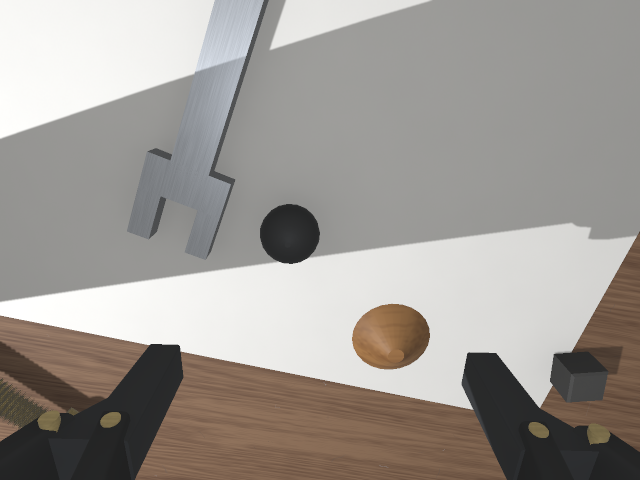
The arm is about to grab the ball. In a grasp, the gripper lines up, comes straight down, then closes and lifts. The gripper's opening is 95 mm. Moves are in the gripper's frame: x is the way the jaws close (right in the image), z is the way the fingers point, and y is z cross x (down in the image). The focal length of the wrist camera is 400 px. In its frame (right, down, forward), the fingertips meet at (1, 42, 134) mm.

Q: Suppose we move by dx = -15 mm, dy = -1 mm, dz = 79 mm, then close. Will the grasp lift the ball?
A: No

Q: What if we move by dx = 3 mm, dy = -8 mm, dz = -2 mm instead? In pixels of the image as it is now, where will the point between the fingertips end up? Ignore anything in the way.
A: (332, 350)

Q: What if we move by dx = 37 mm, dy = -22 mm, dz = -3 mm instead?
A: (446, 315)
